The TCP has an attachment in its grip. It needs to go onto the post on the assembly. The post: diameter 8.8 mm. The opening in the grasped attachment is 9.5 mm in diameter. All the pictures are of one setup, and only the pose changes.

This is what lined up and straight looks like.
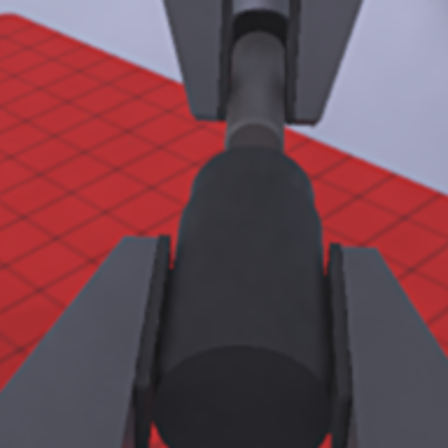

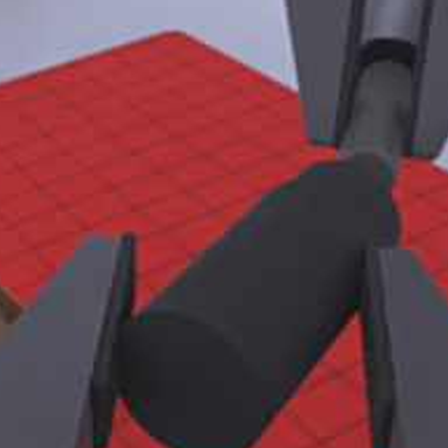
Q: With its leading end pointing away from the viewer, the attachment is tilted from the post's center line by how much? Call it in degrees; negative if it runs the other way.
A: 0

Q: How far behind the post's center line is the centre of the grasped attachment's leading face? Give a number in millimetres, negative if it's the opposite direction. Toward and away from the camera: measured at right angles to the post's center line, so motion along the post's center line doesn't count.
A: 1

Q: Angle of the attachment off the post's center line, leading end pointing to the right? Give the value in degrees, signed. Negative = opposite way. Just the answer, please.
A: 16
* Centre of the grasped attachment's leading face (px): (343, 216)
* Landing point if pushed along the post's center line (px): (353, 177)
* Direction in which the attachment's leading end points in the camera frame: [0.46, -0.42, 0.78]

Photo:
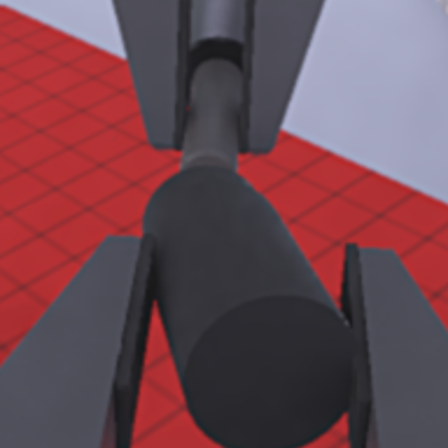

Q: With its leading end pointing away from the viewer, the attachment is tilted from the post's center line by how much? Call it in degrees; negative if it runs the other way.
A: 14

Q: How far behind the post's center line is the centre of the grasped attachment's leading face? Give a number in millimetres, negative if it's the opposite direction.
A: -5

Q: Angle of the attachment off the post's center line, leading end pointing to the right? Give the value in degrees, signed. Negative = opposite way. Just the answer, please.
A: -12
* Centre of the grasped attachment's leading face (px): (203, 223)
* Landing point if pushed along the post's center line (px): (211, 149)
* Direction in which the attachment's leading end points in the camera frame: [-0.20, -0.36, 0.91]

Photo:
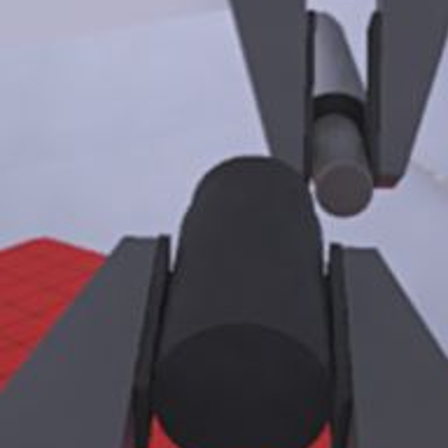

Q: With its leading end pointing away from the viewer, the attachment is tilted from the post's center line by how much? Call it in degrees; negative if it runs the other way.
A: -10

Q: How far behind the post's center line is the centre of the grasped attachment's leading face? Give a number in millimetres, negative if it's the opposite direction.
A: -3

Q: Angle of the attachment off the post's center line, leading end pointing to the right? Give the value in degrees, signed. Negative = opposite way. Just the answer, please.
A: 1
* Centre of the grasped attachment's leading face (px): (252, 210)
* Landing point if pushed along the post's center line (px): (254, 179)
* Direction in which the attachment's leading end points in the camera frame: [0.03, -0.46, 0.89]

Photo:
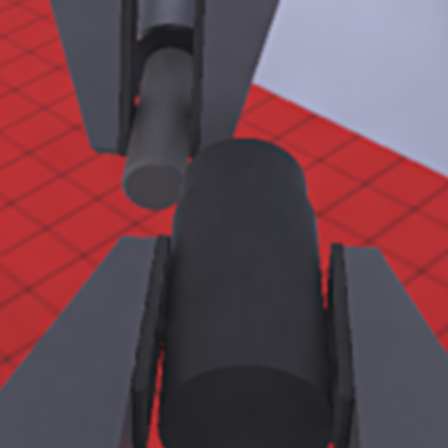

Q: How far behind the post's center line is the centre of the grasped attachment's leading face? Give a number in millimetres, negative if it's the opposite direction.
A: -4

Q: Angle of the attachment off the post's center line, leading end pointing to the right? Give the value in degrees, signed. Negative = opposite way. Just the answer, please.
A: -2
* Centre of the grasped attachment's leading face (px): (244, 188)
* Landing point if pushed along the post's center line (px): (244, 173)
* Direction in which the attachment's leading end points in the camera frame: [0.00, -0.61, 0.79]

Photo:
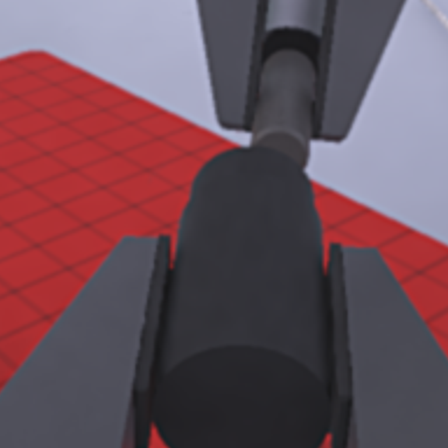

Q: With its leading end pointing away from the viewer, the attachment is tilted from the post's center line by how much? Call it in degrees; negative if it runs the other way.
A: -3

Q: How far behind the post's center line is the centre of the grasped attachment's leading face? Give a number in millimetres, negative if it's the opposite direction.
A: 1

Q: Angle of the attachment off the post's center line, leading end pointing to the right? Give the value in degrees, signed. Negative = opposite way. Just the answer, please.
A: -3
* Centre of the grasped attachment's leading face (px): (252, 198)
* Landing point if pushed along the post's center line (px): (258, 158)
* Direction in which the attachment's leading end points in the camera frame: [0.03, -0.54, 0.84]

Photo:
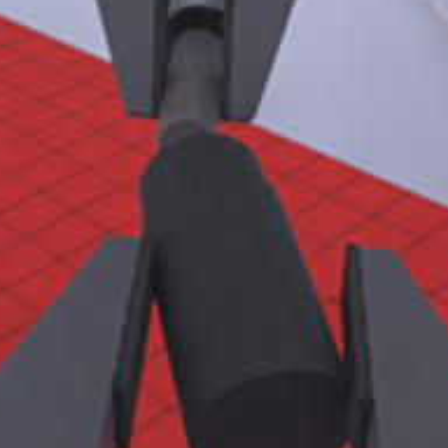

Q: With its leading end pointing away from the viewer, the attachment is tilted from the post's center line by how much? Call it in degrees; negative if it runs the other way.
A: -6

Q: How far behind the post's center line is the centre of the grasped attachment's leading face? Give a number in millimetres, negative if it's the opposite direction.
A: -2

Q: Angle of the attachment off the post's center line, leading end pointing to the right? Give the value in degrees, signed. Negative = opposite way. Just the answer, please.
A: -15
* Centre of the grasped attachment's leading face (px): (200, 183)
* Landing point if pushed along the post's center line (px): (206, 132)
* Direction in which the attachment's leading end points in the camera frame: [-0.21, -0.64, 0.74]

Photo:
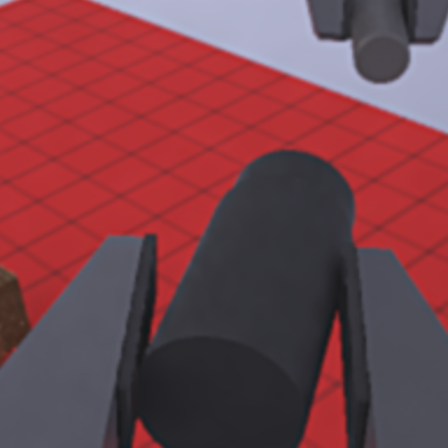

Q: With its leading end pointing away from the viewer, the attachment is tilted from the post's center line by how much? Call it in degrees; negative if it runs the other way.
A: 3

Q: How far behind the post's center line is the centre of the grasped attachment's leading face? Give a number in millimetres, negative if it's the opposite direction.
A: 5

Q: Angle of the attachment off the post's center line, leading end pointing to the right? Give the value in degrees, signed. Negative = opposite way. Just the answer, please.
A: 11
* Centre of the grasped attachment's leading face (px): (294, 204)
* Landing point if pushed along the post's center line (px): (293, 99)
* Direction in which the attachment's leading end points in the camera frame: [0.22, -0.51, 0.83]
